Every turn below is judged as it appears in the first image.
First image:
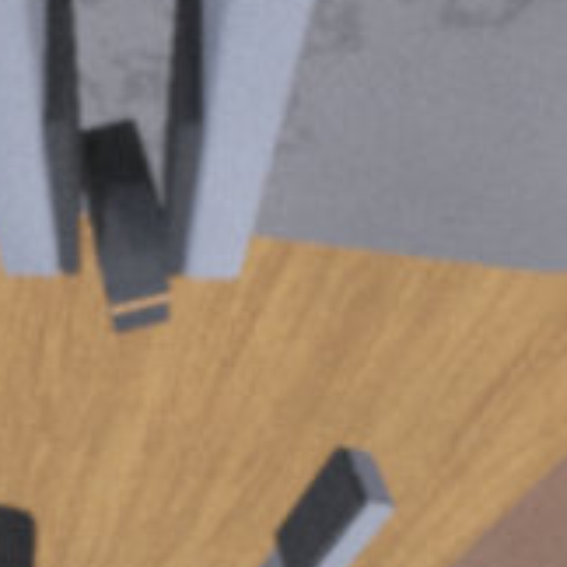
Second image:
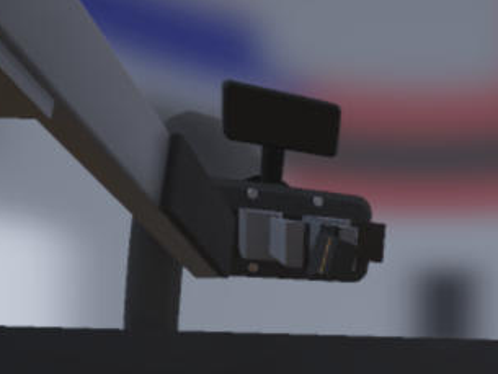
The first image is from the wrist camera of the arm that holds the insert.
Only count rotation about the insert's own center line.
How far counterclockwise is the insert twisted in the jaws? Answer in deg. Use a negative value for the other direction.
14
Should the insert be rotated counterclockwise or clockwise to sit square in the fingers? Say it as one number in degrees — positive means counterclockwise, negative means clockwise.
-14
